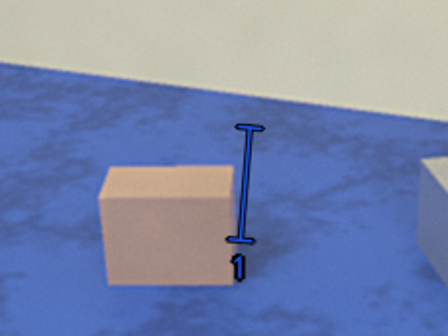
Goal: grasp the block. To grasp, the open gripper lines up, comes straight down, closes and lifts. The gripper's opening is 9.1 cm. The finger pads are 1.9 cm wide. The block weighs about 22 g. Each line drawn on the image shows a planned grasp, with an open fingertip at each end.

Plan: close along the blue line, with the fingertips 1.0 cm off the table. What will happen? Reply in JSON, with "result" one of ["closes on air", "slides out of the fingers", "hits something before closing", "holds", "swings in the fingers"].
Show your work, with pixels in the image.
Open fingertips: (240, 240) and (249, 127)
Way in: a finger hits the block at (207, 183).
Answer: {"result": "hits something before closing"}
